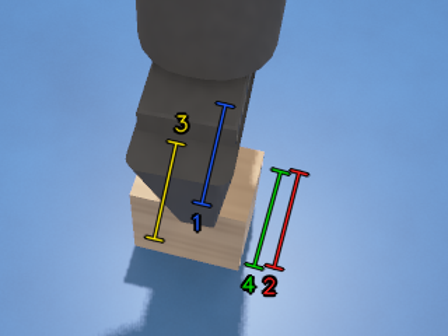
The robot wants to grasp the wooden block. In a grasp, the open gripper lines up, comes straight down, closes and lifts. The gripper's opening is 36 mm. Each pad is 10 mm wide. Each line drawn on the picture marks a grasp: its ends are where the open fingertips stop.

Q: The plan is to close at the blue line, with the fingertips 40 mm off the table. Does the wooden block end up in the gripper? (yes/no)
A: no
